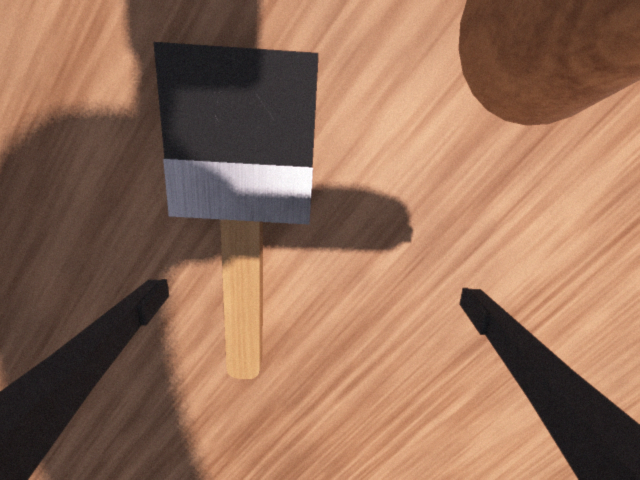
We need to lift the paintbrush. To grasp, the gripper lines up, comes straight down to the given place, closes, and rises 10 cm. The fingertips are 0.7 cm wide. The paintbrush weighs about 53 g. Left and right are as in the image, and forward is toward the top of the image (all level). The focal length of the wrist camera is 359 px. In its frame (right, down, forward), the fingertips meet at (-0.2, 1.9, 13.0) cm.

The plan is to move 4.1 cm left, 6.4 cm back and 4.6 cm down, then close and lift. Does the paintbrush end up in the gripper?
Yes.
